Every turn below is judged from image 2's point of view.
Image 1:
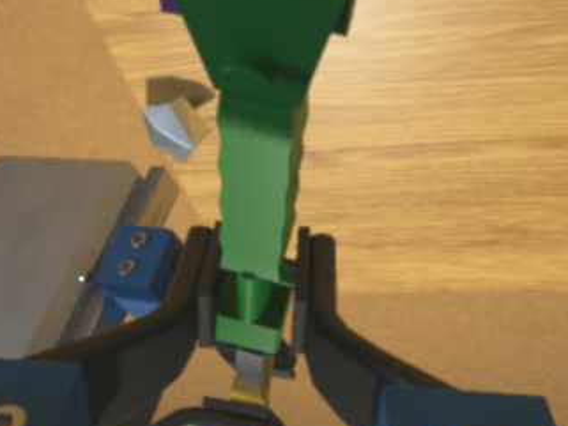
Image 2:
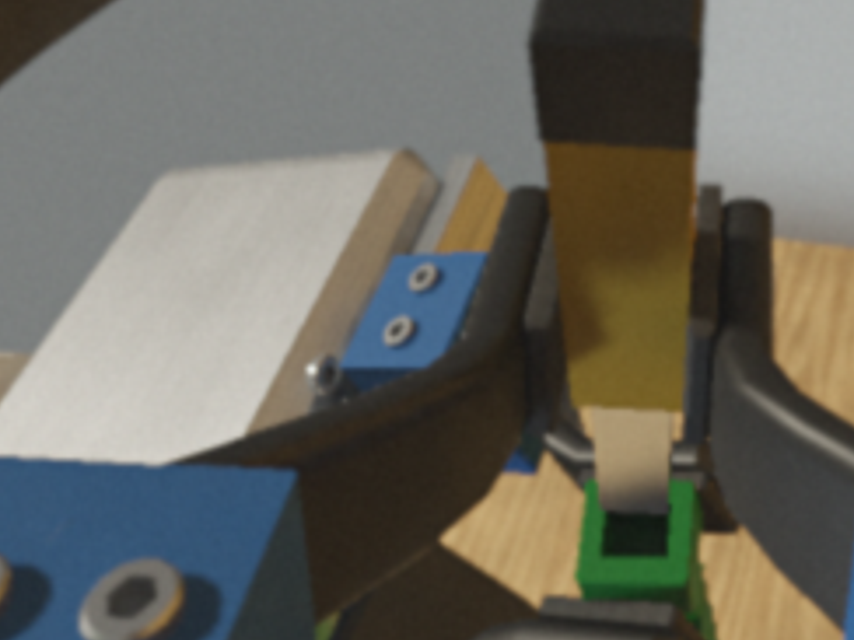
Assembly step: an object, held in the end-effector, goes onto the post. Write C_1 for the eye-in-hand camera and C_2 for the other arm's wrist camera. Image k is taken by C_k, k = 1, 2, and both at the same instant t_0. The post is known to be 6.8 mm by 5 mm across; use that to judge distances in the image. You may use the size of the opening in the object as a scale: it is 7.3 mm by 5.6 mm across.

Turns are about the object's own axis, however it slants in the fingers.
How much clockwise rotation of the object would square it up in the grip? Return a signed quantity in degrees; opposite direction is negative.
9.9
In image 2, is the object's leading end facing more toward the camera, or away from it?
toward
